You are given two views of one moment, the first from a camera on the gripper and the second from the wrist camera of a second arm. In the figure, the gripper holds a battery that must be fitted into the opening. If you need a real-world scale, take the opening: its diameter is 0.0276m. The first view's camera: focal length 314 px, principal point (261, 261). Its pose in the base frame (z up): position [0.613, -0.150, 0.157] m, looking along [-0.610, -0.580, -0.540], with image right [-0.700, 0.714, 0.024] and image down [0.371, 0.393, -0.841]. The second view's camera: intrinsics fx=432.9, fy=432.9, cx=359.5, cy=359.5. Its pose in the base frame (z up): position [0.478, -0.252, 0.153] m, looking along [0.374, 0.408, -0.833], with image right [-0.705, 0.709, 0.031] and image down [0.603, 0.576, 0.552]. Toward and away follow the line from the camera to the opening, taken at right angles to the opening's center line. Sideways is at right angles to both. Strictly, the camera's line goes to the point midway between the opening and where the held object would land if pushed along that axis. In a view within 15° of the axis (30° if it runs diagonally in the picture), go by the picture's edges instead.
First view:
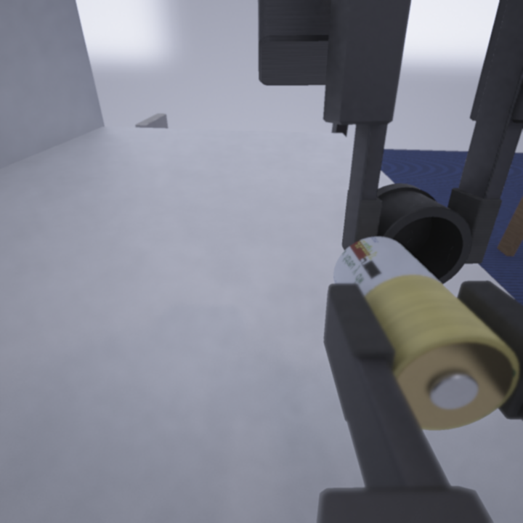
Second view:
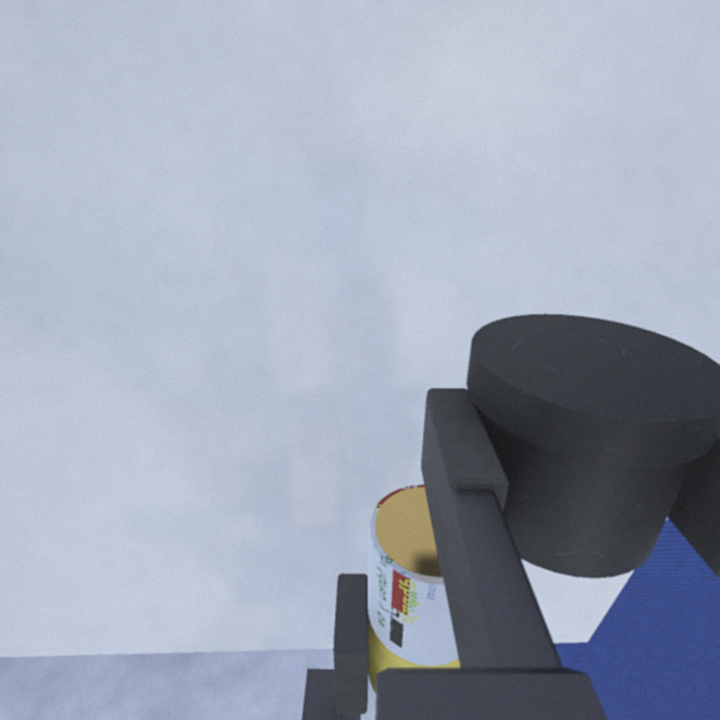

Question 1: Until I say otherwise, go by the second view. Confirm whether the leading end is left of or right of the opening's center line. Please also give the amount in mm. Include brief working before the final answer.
Leading end at (431, 526), opening at (551, 500)
Gap along the axis ≈ 9.9 mm
Pushed straight in, it lands at (434, 491)
Its miss has a component of 116.8 px left
Scale that way ≈ 5.42 px/mm
Offset = 116.8 / 5.42 = 21.5 mm
Answer: Left, 21.5 mm

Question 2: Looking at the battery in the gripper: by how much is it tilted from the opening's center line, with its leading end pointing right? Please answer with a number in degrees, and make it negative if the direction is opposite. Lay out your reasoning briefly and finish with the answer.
Leading end at (431, 526)
30 mm back along its center line: (421, 616)
If it were straight, that would be at (421, 616)
The difference has a component of 0.0 px left
At about 4.33 px/mm, that's 0.0 / 4.33 = 0.0 mm
Its tail end leans asin(0.0 / 30) = 0° that way
Answer: 0
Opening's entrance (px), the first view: (424, 252)
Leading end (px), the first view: (371, 271)
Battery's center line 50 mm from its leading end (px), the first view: (451, 388)
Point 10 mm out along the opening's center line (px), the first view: (438, 264)
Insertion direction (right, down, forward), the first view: [-0.01, -0.43, 0.90]
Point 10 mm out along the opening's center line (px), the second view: (541, 536)
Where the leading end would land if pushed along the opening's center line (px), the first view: (362, 259)
